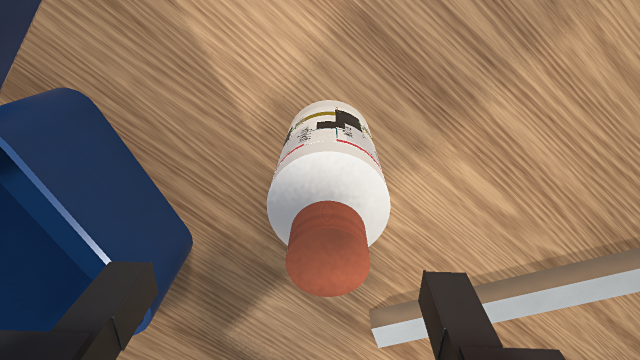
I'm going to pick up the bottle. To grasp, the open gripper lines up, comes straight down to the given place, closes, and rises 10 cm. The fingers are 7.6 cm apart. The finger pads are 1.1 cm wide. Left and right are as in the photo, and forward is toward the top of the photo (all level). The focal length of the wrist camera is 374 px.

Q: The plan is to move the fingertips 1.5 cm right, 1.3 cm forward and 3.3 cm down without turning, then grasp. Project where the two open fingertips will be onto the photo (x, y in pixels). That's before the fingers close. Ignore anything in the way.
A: (231, 185) and (448, 191)

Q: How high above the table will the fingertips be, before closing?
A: 10.4 cm

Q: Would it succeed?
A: No.

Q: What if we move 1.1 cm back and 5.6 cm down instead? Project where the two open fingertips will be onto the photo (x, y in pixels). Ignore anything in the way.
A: (214, 211) and (389, 216)

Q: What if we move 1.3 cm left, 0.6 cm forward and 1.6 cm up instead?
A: (67, 298) and (381, 308)
